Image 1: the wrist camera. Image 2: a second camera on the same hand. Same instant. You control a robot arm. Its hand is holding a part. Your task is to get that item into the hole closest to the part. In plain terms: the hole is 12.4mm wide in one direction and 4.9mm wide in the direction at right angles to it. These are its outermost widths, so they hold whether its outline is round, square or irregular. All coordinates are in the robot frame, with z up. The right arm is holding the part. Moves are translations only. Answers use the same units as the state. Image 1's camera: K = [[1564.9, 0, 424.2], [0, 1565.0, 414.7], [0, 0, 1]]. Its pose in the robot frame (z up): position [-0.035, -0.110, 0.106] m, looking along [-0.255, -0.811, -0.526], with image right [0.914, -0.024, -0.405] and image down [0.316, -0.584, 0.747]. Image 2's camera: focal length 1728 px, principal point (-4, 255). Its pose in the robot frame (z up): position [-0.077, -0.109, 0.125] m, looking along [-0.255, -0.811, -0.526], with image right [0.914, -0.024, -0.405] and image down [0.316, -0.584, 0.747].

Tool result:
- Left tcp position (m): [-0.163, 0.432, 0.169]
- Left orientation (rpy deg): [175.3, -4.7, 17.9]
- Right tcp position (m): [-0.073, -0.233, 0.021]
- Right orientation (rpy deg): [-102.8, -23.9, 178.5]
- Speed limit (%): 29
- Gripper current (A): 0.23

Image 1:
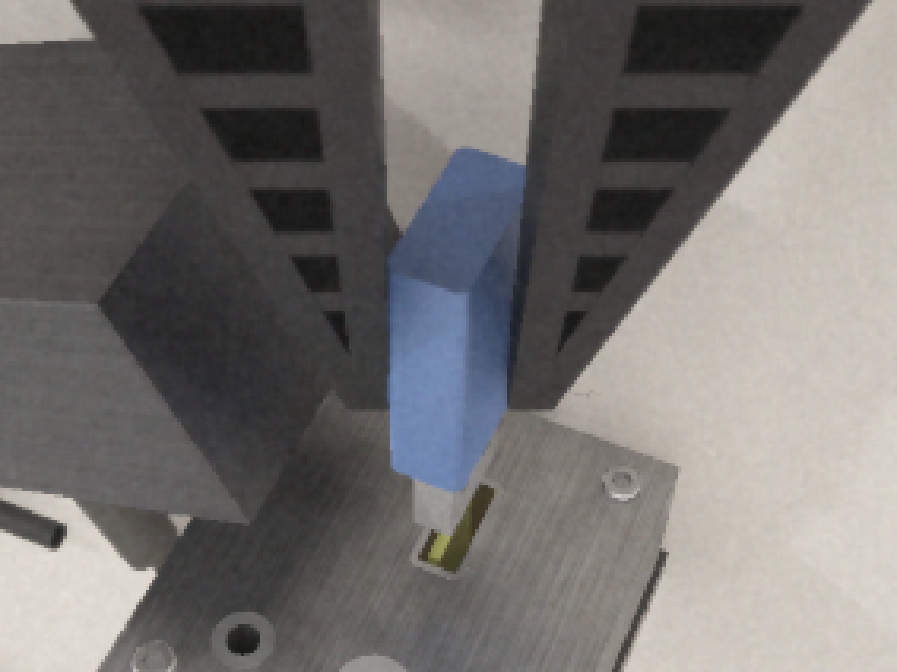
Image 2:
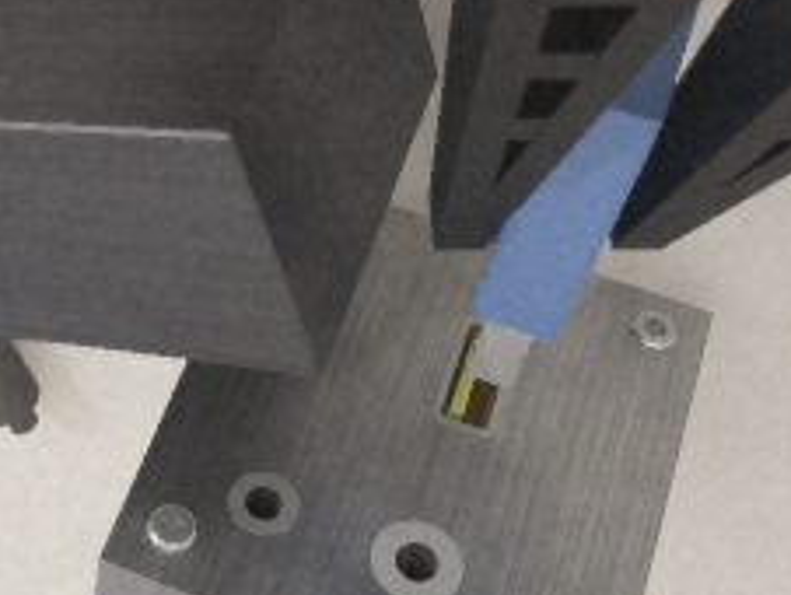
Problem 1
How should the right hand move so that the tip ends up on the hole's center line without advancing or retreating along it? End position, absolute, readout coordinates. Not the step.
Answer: [-0.073, -0.233, 0.019]
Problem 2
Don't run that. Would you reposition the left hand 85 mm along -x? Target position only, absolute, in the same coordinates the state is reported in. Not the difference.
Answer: [-0.248, 0.432, 0.169]
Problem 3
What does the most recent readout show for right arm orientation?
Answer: [-102.8, -23.9, 178.5]
